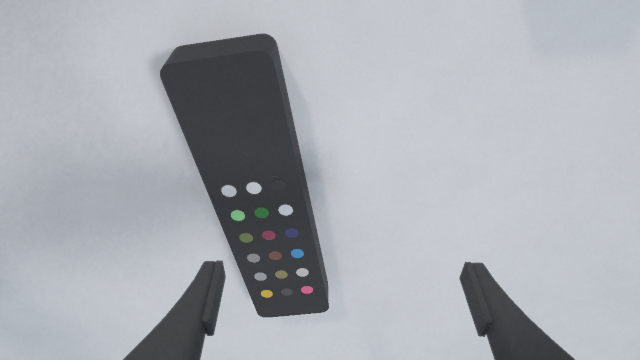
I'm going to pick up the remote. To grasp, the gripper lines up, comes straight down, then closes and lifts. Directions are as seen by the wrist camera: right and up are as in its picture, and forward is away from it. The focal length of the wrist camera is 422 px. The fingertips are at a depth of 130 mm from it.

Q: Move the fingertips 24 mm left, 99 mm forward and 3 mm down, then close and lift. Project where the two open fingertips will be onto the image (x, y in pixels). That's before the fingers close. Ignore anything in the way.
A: (221, 235) and (356, 236)

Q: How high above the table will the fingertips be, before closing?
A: 10 mm

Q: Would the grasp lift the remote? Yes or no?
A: Yes

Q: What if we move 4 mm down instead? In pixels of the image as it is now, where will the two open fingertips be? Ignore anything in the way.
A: (224, 280) and (461, 281)

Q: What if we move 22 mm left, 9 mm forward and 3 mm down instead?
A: (163, 272) and (385, 273)

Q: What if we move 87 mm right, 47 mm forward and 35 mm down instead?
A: (457, 328) and (629, 328)

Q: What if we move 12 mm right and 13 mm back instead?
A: (255, 278) and (519, 279)

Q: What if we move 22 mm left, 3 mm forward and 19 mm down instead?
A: (156, 325) and (388, 326)

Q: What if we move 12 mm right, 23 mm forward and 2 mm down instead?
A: (270, 259) and (471, 260)

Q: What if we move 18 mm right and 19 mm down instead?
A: (283, 330) and (519, 330)

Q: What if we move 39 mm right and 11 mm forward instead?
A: (350, 261) and (567, 262)
